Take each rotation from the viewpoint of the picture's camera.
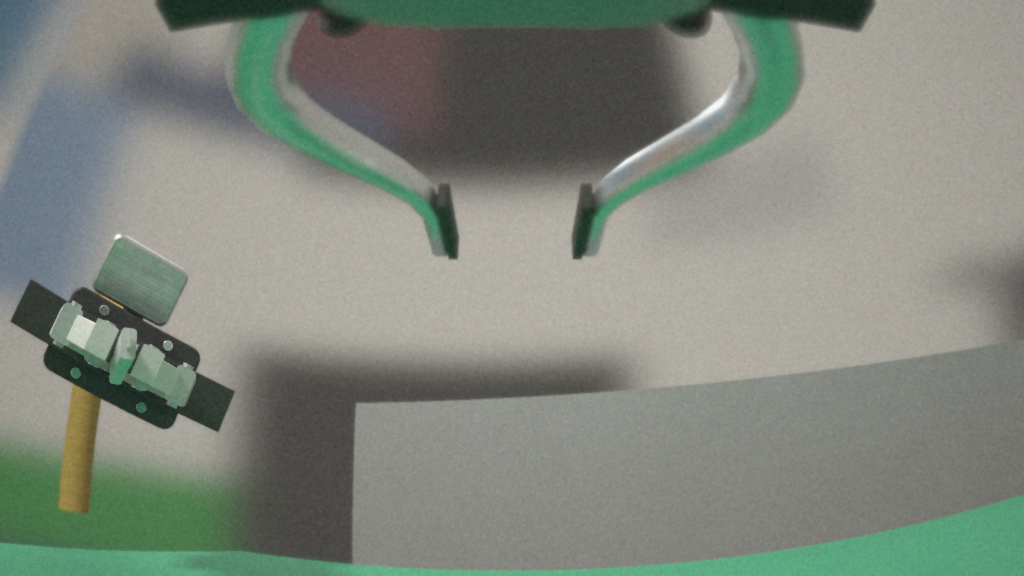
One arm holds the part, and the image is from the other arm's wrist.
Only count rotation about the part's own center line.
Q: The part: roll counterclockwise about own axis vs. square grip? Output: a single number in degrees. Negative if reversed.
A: 21
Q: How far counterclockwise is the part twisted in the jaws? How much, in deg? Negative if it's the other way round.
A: 21
